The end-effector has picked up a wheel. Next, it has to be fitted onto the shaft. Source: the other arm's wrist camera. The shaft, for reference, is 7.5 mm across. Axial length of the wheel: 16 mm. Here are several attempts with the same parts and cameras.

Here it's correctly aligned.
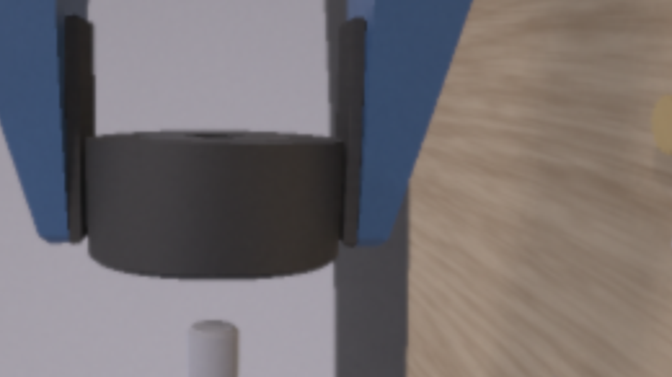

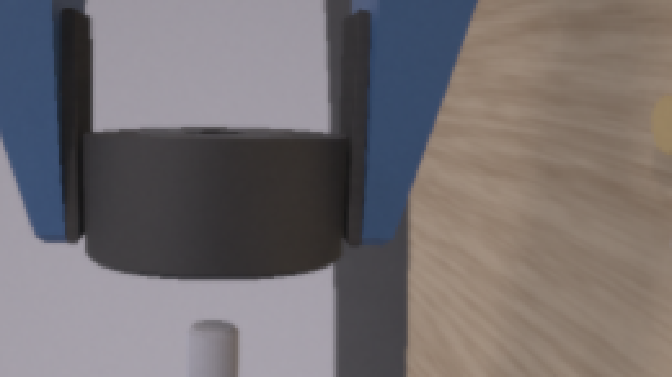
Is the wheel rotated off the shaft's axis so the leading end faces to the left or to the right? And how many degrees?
0°
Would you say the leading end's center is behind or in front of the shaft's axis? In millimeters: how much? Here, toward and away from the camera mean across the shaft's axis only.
3 mm in front
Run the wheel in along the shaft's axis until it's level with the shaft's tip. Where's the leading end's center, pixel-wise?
[213, 331]

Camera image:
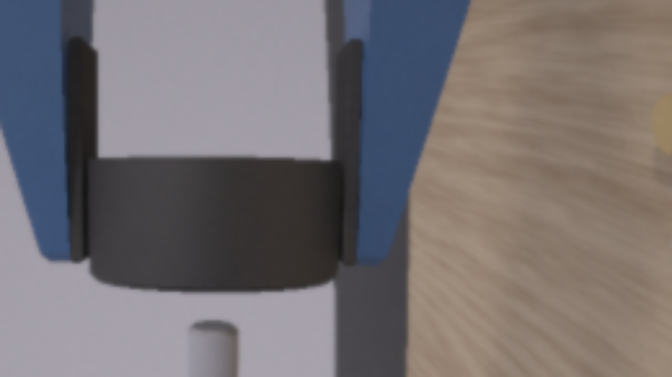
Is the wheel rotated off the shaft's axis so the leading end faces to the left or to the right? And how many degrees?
0°
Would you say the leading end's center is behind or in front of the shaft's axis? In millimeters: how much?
0 mm
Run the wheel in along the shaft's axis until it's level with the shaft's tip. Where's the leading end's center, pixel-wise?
[213, 326]

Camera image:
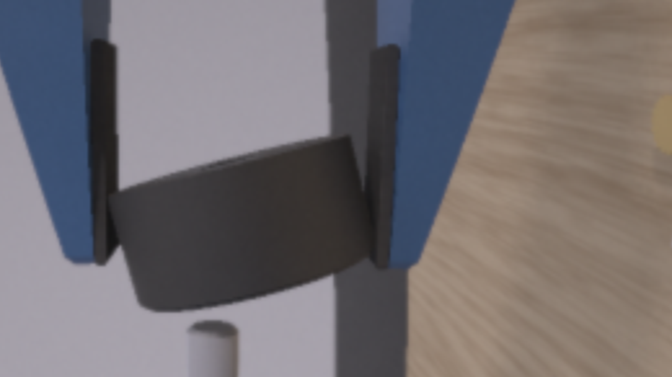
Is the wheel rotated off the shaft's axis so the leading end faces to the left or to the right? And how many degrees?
15° right
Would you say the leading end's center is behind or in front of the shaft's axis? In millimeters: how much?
1 mm behind
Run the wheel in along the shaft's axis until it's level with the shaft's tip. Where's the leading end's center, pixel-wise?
[255, 323]

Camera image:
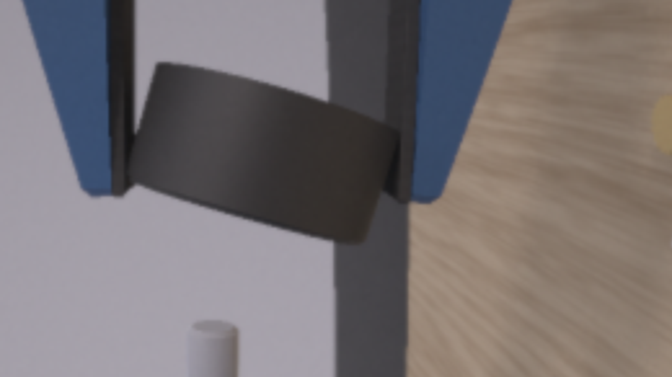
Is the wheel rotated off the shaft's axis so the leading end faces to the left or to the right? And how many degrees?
15° left
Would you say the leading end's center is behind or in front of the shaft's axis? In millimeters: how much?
2 mm behind
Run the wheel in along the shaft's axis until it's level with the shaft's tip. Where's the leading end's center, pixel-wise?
[242, 323]

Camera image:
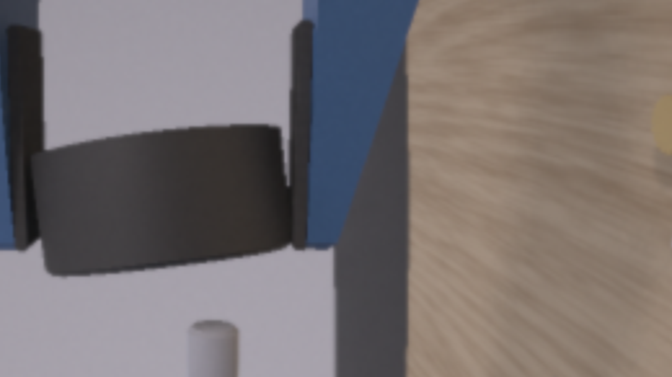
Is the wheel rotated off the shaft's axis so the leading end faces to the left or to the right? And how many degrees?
6° right
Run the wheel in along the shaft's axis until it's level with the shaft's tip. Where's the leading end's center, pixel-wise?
[169, 325]

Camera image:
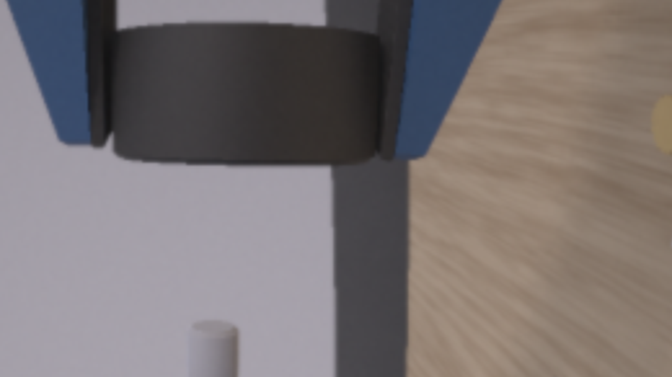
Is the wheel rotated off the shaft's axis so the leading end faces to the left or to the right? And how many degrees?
0°
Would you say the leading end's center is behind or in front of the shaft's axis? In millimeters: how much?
2 mm in front
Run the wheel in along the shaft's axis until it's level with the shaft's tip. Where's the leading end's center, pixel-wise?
[240, 331]

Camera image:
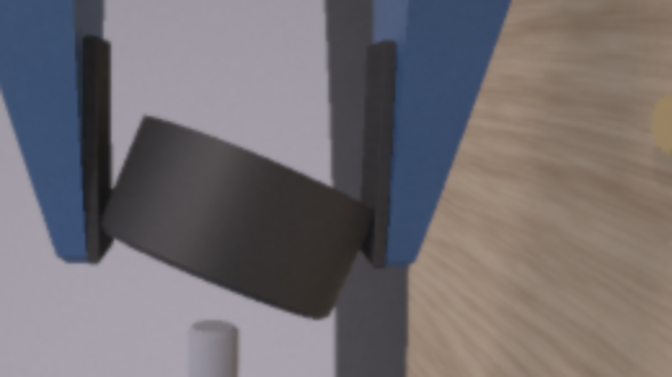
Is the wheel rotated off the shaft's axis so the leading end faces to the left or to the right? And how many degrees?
22° left
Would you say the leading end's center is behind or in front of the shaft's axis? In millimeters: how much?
0 mm
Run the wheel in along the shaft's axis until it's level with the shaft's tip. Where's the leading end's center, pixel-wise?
[213, 326]
